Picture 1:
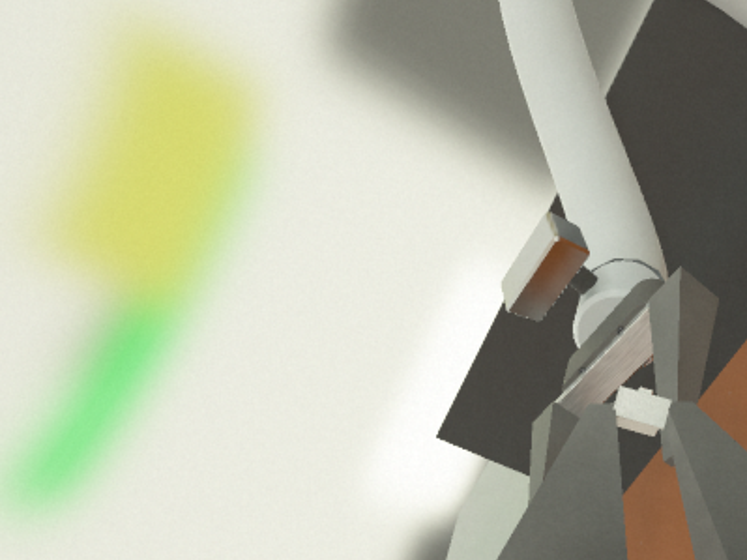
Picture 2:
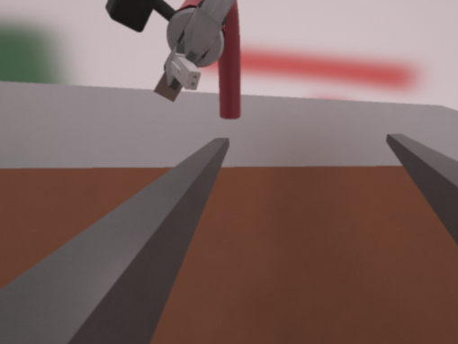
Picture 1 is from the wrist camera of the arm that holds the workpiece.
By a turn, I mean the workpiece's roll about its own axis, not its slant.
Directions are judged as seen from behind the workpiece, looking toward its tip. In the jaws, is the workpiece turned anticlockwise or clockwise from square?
Clockwise

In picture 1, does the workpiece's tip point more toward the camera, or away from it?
Away

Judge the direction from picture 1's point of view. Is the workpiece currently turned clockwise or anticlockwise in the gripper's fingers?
Clockwise

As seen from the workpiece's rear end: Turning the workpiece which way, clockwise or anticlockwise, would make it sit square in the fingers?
Anticlockwise

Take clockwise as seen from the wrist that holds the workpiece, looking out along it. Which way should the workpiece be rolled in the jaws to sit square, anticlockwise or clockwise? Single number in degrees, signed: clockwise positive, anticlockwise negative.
-17
